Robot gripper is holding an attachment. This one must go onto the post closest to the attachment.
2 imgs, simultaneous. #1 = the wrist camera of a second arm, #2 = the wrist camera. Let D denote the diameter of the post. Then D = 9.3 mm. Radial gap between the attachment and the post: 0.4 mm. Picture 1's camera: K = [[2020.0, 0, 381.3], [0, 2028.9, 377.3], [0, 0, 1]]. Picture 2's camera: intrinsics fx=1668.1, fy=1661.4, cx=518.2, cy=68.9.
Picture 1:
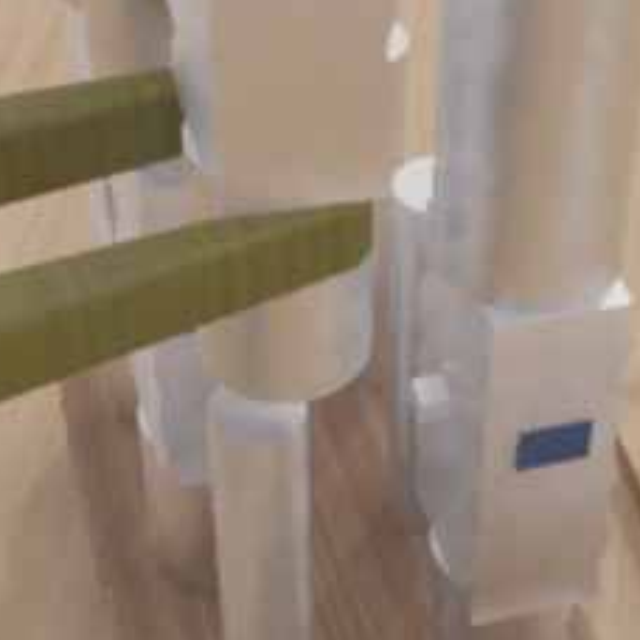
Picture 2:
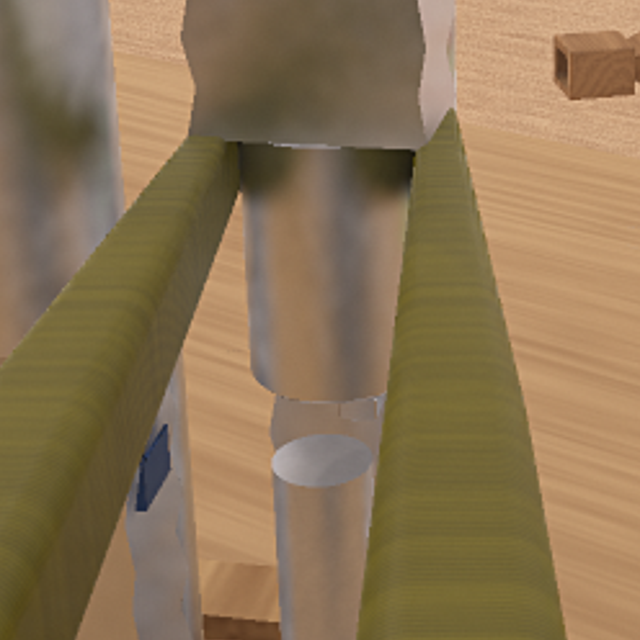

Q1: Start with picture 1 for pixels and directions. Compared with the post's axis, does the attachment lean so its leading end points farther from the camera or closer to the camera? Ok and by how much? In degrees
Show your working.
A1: Leading end at [285, 343]
30 mm back along its center line: [276, 70]
If it were straight, that would be at [276, 70]
The difference has a component of 0.0 px closer to the camera
At about 7.62 px/mm, that's 0.0 / 7.62 = 0.0 mm
Its tail end leans asin(0.0 / 30) = 0° that way
Answer: 0°
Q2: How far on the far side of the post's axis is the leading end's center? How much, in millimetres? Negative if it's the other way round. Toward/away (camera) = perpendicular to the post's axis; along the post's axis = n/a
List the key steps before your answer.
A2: Picture 1: leading end at [285, 343], post at [256, 407]
Picture 2: leading end at [336, 363], post at [322, 459]
Let g be the gap along the axis, d the offset away from picture 1's camera, and s the offset to the right in picture 1
s ≈ 2.8 mm
In picture 1 it looks 5.6 mm out along the axis: 0.7 g + 0.72 d - 0.01 s = 5.6
In picture 2 it looks 1.7 mm across the axis (right is positive): -0.89 d + 0.45 s = 1.7
Solving: g = 8.5 mm, d = -0.5 mm
Answer: -0.5
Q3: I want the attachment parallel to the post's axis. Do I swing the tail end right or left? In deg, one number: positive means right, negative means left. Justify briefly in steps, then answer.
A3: Leading end at [285, 343]
30 mm back along its center line: [276, 70]
If it were straight, that would be at [276, 70]
The difference has a component of 0.0 px right
At about 12.63 px/mm, that's 0.0 / 12.63 = 0.0 mm
Its tail end leans asin(0.0 / 30) = 0° that way
Answer: 0
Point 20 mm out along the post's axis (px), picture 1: [249, 245]
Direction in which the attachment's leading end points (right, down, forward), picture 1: [-0.01, 0.71, 0.71]
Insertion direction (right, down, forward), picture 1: [-0.01, 0.71, 0.71]
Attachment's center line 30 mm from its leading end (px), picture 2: [324, 52]
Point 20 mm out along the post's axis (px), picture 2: [313, 261]
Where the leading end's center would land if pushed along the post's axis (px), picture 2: [340, 445]
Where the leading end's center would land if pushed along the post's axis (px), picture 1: [287, 410]
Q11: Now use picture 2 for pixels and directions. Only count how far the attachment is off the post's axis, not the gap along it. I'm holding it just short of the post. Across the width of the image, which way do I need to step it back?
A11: To the left.
